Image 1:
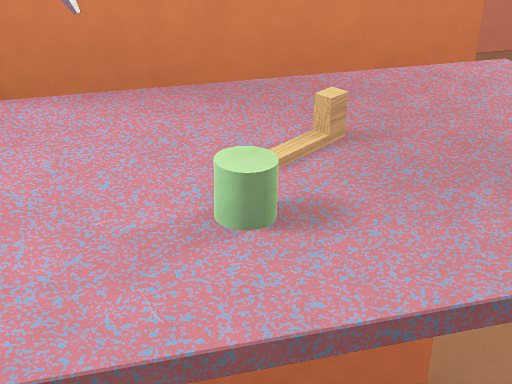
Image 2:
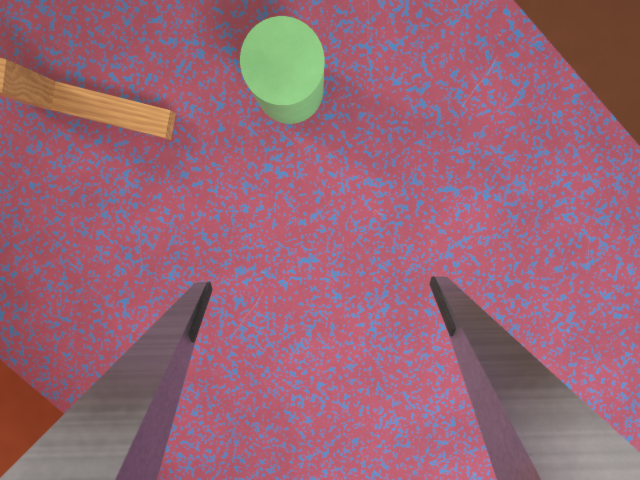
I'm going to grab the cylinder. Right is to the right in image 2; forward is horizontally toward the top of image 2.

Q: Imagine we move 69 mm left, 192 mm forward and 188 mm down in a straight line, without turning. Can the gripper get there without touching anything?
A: No
